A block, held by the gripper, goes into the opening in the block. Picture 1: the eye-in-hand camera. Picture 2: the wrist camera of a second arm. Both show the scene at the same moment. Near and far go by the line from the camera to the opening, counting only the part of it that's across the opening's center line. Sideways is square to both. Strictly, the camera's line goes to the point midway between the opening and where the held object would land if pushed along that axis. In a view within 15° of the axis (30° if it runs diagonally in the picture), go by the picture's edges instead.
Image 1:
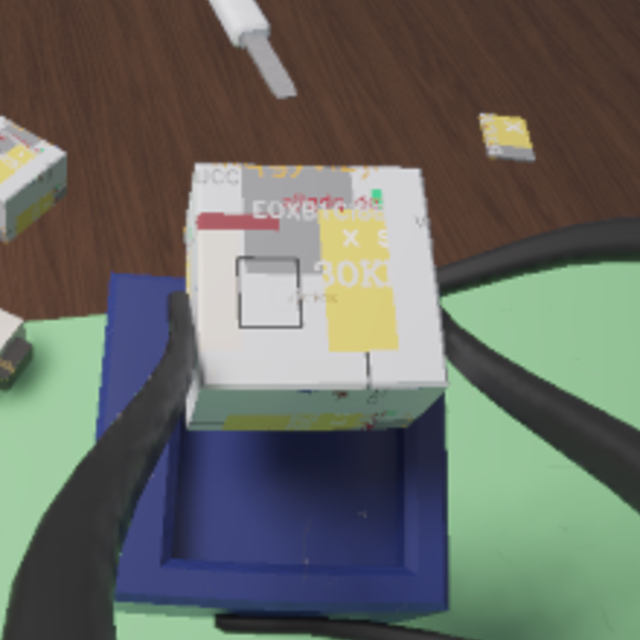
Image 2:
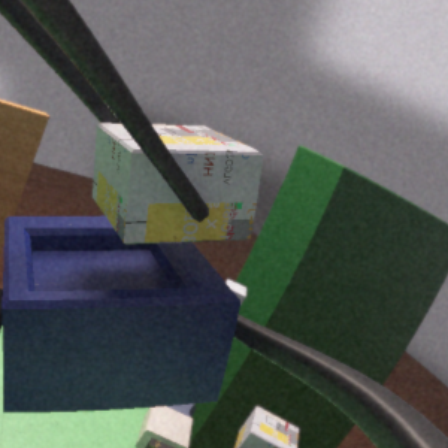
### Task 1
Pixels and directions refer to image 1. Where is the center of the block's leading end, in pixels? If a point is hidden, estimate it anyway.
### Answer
[292, 328]

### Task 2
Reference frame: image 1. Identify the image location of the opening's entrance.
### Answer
[295, 449]

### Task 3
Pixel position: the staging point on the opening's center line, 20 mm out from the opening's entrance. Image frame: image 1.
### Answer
[315, 422]

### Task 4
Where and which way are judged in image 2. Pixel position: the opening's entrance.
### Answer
[102, 254]

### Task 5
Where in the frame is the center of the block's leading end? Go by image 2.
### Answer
[166, 218]

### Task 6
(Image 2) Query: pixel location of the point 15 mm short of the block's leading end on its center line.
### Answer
[171, 170]

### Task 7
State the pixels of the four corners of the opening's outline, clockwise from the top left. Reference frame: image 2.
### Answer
[29, 230], [151, 229], [190, 283], [35, 287]

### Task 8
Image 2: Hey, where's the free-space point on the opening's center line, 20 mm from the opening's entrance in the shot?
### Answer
[106, 190]

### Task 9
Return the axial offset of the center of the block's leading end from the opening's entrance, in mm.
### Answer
10.3

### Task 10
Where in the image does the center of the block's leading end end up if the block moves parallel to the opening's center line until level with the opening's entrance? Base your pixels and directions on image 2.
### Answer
[162, 250]

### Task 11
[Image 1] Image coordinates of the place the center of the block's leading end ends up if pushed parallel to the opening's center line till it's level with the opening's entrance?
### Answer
[284, 346]

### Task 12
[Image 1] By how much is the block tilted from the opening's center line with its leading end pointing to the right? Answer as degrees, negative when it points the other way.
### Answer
0

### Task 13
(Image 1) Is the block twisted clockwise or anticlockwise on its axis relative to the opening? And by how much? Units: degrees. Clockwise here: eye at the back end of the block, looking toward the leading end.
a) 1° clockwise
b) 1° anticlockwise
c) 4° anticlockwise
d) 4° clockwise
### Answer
c

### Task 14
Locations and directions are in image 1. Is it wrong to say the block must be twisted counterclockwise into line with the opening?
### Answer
Yes

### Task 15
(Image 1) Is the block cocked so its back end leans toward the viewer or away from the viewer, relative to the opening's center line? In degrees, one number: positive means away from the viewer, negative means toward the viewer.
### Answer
1

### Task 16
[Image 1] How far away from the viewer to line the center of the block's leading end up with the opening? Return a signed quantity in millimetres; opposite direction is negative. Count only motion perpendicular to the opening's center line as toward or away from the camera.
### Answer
-16.4

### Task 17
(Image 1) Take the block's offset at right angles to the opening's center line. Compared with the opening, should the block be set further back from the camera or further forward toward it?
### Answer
Further forward

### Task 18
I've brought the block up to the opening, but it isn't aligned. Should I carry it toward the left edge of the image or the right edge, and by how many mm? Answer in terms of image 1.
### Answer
The right edge, 11.3 mm

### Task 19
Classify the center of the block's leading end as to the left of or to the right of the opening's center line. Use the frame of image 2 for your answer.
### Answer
Right

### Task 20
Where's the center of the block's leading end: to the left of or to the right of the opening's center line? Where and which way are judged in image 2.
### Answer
Right

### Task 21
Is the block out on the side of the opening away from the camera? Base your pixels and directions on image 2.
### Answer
Yes

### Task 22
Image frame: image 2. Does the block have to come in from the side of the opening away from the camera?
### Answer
Yes
